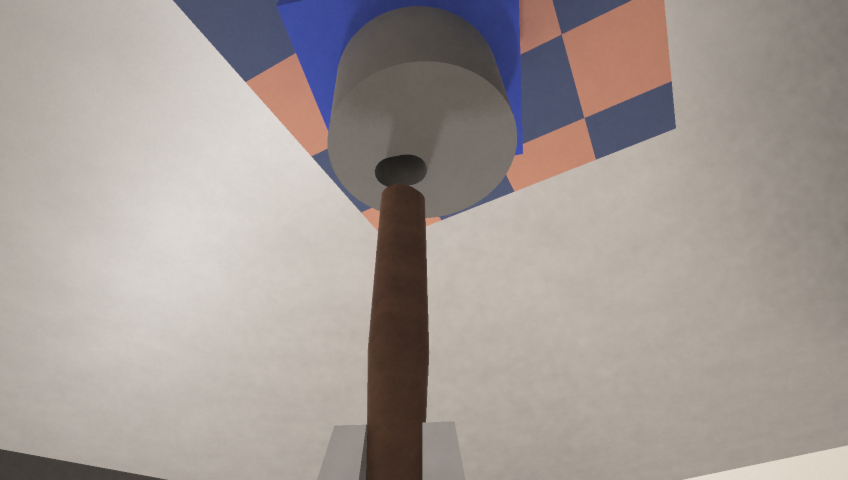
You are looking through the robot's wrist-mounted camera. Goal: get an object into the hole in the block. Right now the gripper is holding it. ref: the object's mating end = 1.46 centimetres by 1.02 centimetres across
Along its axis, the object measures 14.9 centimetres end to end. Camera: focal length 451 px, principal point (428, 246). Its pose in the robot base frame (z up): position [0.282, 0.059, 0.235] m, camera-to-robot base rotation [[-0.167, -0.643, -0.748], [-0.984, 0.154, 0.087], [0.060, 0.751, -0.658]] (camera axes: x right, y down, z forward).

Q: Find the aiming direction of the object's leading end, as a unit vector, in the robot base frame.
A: [-0.09, -0.02, -1.00]
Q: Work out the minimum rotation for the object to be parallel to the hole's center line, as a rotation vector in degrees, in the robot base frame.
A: [1, -5, 0]
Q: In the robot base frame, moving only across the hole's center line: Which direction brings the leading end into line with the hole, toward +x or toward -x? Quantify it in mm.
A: +x, 2.2 mm
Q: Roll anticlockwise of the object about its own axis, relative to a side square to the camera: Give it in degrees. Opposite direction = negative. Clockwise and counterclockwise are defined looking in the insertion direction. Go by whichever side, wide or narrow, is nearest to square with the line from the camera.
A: -17.0
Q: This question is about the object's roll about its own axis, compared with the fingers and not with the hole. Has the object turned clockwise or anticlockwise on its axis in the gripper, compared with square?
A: clockwise
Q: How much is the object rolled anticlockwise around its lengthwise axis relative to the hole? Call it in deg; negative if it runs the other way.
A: -30.9
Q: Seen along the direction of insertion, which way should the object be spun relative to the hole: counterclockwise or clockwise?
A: It should be spun counterclockwise.
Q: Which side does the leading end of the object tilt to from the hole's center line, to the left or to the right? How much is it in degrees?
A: right, 2.3 deg
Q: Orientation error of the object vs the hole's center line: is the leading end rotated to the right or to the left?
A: right
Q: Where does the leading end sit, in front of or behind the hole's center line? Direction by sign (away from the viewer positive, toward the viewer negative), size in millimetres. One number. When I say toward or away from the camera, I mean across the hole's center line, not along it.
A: 2.2
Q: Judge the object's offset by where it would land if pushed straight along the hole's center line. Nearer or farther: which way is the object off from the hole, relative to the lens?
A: Farther
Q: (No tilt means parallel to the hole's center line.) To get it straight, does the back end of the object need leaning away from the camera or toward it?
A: Away from the camera
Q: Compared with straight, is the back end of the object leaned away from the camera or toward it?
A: Toward the camera
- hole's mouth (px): (400, 171)
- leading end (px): (403, 192)
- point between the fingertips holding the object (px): (397, 441)
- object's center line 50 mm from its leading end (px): (399, 312)
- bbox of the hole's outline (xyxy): [375, 154, 426, 187]
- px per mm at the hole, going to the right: 2.9
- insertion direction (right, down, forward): [-0.06, -0.75, 0.66]
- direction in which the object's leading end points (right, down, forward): [-0.02, -0.69, 0.72]
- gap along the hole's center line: 8.0 mm
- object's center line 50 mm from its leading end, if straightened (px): (407, 321)
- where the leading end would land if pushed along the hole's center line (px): (402, 176)
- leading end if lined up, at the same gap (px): (401, 187)
